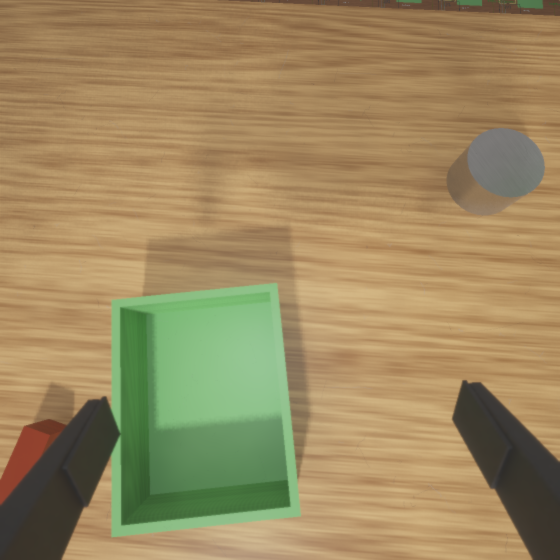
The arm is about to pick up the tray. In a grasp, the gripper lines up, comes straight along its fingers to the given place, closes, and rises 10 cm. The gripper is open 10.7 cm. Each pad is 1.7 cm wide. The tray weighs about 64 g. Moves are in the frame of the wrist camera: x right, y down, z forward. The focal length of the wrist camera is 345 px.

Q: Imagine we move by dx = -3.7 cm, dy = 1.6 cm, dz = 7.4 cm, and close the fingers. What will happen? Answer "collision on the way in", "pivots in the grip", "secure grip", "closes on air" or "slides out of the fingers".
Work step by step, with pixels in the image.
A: Open fingertips: (111, 390) and (314, 381)
Their height above the table: 1.3 cm
Way in: clear.
The fingers overlap it by 3.7 cm from their tips.
Width at the pads: 8.1 cm
Once gripped, the pads press on it head-on.
Weight: about 64 g
Center of mass: (210, 395)
The pads can hold that.
Answer: secure grip
